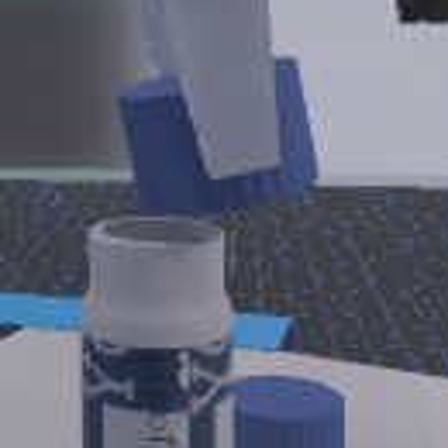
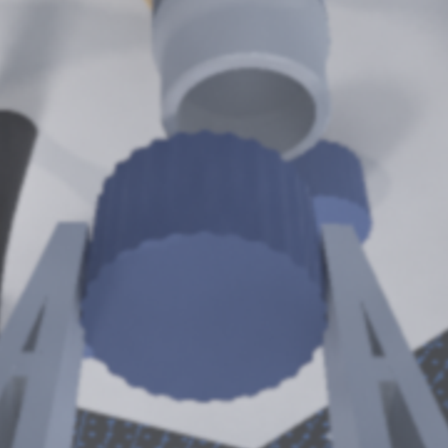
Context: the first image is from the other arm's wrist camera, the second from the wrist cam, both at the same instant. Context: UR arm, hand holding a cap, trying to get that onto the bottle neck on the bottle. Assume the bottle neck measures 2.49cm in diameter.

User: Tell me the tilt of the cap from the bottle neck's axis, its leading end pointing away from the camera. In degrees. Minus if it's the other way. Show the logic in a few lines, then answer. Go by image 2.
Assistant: If it were straight, the cap would be seen about 54° from end-on
It's seen about 42° from end-on
Its tail end leans 54 - 42 = 12° toward the camera, so its leading end points away from the camera
Answer: 12
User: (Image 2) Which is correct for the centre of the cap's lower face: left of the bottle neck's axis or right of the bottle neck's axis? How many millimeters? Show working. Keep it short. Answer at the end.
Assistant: Leading end at (204, 217), bottle neck at (246, 117)
Gap along the axis ≈ 8.7 mm
Pushed straight on, it lands at (203, 172)
Its miss has a component of 45.1 px left
Scale that way ≈ 6.68 px/mm
Offset = 45.1 / 6.68 = 6.8 mm
Answer: left, 6.8 mm
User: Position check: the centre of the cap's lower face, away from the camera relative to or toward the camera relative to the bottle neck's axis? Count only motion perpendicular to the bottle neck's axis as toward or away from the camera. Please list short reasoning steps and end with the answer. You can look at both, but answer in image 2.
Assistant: Image 2: leading end at (204, 217), bottle neck at (246, 117)
Image 1: leading end at (227, 187), bottle neck at (155, 229)
Let g be the gap along the axis, d the offset away from image 2's camera, and s the offset to the right in image 2
s ≈ -6.7 mm
In image 2 it looks 14.3 mm out along the axis: 0.74 g + 0.68 d + 0.02 s = 14.3
In image 1 it looks 12.9 mm across the axis (right is positive): 0.98 d - 0.18 s = 12.9
Solving: g = 8.5 mm, d = 11.9 mm
Answer: away
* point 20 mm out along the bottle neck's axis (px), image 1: (155, 122)
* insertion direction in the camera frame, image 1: [0.01, 1.00, 0.06]
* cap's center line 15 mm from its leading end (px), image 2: (203, 292)
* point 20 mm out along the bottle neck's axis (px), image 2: (254, 230)
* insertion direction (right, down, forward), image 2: [-0.02, -0.72, 0.69]
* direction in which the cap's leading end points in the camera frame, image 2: [0.01, -0.57, 0.82]
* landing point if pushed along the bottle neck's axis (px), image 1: (227, 235)
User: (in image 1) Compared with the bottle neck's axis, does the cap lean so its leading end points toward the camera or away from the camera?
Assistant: away
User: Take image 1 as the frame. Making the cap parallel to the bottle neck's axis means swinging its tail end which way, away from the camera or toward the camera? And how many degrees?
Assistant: away, 4°
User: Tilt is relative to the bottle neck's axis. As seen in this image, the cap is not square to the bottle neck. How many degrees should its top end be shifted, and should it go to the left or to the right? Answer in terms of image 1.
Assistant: 11 degrees, to the right
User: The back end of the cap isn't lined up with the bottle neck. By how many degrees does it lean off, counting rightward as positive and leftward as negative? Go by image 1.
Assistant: -11°
